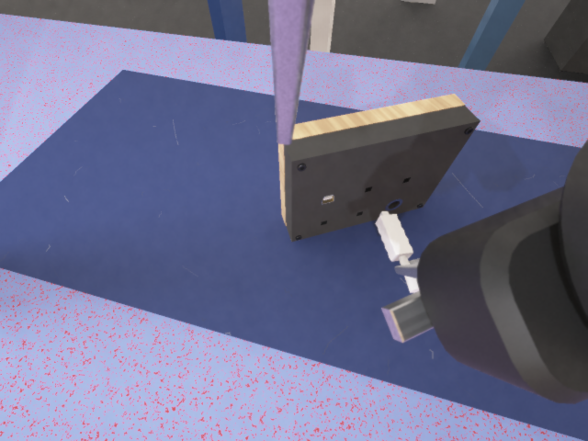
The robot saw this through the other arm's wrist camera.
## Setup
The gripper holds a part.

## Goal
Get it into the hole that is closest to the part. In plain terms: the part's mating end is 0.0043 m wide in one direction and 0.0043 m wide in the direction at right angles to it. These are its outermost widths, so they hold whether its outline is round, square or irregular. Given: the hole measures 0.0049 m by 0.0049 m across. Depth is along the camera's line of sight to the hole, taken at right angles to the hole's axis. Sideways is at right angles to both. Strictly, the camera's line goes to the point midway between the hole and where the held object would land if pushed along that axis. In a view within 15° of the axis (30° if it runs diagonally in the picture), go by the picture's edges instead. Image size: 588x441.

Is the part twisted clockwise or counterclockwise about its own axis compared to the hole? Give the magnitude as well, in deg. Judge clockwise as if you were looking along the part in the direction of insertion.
Unclear from this view: somewhere between 35° clockwise and 32° counterclockwise. A closer look or another angle would help.

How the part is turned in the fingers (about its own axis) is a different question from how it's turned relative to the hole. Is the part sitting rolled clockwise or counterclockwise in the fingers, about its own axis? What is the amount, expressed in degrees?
Unclear from this view: somewhere between 64° clockwise and 3° counterclockwise. I'd look again from closer, or from another side.

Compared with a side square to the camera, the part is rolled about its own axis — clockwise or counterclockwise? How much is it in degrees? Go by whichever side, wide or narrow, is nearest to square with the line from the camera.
Can't tell exactly from this view: somewhere between 48° clockwise and 19° counterclockwise. A closer look or another angle would help.

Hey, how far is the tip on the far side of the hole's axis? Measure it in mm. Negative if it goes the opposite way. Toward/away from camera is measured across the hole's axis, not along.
-3.0

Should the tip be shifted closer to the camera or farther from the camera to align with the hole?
Farther

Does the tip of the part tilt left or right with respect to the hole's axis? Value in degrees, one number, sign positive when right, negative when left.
6

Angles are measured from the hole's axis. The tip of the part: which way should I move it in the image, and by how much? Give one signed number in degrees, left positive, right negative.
6°

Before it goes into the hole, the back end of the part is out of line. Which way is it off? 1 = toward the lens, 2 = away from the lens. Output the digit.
1

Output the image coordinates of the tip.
(383, 212)

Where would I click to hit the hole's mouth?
(368, 189)

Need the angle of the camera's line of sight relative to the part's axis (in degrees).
61

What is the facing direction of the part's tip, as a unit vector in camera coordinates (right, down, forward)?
[-0.18, -0.82, 0.54]

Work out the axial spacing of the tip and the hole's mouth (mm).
22.3

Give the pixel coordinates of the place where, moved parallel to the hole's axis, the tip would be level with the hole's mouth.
(368, 187)

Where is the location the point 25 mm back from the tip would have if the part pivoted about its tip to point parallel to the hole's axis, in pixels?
(402, 245)
